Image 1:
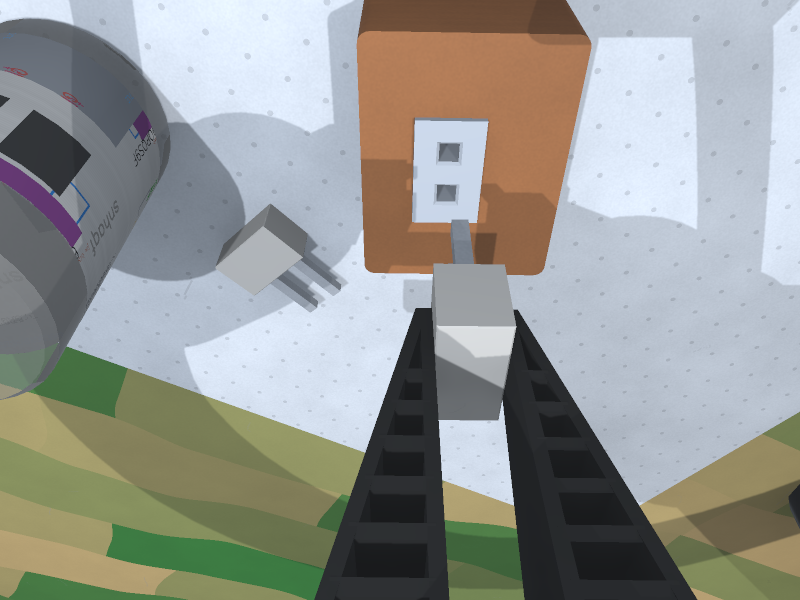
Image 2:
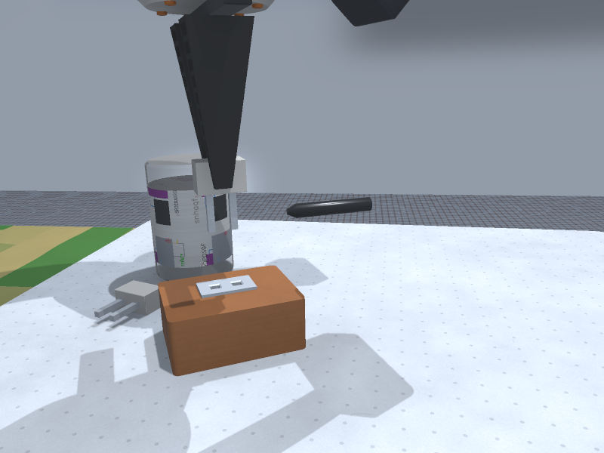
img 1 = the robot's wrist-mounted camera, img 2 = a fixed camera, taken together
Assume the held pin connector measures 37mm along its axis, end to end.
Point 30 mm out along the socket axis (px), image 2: (222, 232)
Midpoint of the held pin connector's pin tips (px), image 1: (457, 248)
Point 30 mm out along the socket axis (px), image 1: (454, 245)
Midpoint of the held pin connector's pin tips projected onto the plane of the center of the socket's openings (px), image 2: (226, 285)
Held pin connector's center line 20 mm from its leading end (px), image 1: (463, 310)
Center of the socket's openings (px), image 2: (226, 284)
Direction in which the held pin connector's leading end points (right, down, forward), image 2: [0.02, 0.96, 0.29]
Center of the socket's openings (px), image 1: (447, 175)
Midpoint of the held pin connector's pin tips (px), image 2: (222, 229)
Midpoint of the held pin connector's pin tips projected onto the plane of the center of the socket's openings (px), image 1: (450, 174)

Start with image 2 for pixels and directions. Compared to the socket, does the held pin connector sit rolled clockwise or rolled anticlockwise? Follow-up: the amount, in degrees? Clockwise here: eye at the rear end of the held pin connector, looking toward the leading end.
0°

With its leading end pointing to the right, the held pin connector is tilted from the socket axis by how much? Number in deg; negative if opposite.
0

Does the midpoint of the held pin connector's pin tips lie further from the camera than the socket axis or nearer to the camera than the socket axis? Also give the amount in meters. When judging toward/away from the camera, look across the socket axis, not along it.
0.0006 m nearer

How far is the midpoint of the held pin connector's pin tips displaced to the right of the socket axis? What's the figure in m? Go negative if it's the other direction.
+0.0003
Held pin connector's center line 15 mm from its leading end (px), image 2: (221, 202)
